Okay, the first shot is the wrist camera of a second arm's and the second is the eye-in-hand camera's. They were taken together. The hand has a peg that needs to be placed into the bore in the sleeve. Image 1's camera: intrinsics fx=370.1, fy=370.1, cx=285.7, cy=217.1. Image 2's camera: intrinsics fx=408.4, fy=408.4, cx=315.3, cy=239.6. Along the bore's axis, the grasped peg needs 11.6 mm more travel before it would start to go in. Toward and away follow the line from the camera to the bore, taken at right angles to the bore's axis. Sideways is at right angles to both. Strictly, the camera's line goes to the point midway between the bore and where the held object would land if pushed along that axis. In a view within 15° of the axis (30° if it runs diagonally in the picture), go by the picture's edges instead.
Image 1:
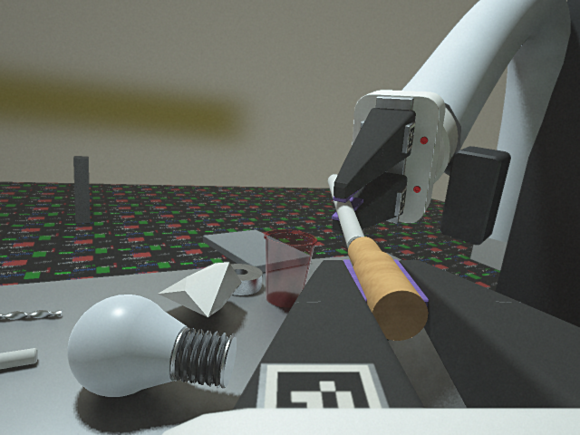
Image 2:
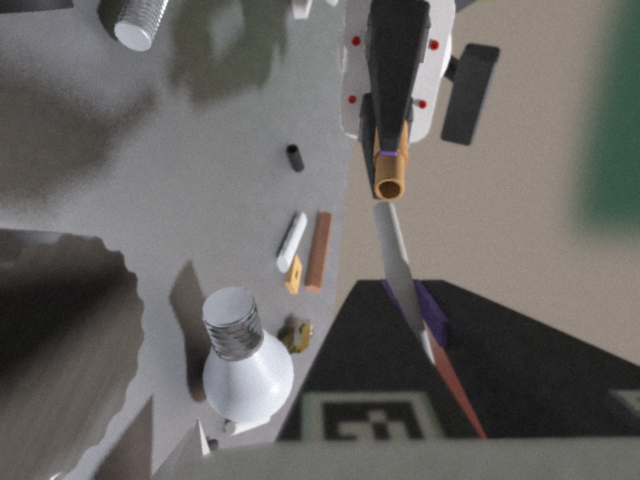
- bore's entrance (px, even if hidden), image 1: (362, 250)
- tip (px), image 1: (357, 245)
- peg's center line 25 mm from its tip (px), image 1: (347, 218)
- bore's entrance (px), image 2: (389, 190)
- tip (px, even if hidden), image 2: (382, 208)
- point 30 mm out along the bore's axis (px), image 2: (386, 244)
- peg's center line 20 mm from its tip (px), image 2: (391, 247)
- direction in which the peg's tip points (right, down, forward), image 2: [-0.04, -0.72, 0.69]
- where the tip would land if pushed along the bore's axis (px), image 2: (383, 189)
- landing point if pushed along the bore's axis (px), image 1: (363, 255)

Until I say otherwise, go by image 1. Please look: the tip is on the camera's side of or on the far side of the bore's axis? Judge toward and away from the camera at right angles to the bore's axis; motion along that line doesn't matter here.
far side

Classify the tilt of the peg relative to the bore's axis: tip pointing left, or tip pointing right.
left

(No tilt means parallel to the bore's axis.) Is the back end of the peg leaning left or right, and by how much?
Right, 5°

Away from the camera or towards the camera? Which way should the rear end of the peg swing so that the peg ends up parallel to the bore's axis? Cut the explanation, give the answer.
away

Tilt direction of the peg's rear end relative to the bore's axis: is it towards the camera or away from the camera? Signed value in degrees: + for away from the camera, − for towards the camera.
-10

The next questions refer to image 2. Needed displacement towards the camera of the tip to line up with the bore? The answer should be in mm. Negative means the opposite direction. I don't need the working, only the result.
-0.4

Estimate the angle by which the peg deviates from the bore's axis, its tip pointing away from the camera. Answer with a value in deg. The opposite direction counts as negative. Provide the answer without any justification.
-1
